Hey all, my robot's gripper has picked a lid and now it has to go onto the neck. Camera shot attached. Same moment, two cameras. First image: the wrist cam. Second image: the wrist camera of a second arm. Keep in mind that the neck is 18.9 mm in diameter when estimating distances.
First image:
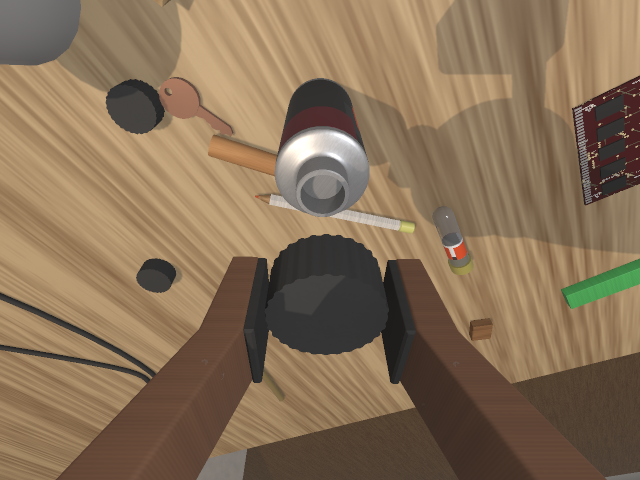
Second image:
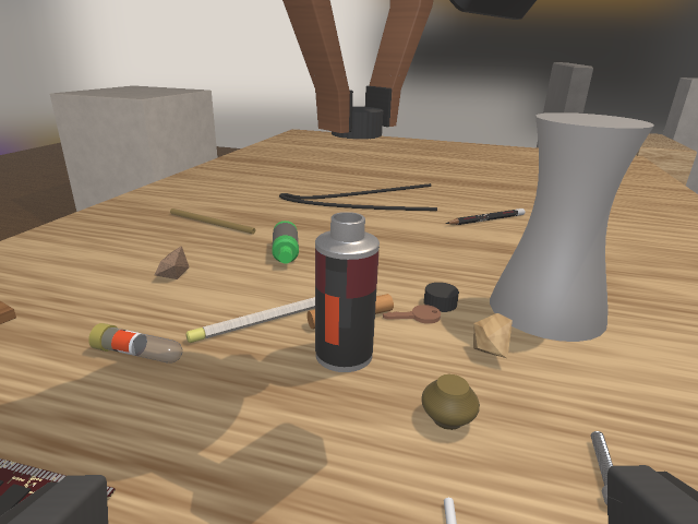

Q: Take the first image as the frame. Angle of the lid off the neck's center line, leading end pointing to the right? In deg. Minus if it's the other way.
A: 0
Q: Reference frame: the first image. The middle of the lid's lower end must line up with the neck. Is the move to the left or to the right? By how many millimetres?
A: 0.1 mm left
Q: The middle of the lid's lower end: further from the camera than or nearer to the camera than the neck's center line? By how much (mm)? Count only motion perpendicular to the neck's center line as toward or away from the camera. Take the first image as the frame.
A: 4.3 mm nearer
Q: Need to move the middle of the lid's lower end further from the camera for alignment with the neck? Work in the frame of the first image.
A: yes
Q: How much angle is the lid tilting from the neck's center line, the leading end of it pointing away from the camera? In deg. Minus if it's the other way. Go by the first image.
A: 0
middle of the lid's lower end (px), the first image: [325, 277]
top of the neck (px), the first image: [322, 195]
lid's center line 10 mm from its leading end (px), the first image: [326, 311]
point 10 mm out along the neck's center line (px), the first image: [323, 210]
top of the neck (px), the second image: [348, 217]
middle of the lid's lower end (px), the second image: [356, 134]
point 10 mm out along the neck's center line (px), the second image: [348, 199]
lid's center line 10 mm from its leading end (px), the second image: [357, 113]
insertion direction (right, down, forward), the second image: [-0.03, 0.91, 0.42]
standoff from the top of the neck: 44.9 mm
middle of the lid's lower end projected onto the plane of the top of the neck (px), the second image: [353, 219]
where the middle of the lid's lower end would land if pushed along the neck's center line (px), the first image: [322, 184]
